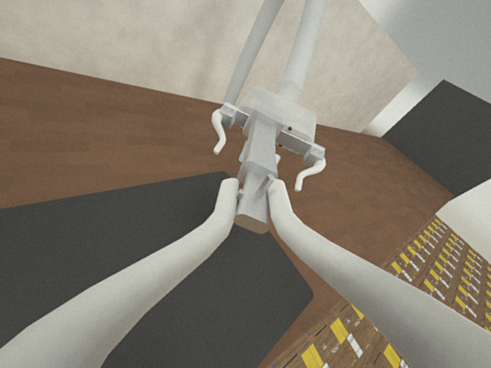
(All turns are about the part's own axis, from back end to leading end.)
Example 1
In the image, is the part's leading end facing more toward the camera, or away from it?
Away
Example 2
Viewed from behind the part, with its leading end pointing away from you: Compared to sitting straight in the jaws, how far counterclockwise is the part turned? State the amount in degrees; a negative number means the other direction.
-26
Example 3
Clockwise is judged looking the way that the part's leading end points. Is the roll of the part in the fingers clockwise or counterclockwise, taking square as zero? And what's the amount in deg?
26° clockwise
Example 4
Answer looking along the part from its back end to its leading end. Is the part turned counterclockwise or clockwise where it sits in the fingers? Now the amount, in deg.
26° clockwise
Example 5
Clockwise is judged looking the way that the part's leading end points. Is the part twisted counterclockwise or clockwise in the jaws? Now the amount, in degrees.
26° clockwise
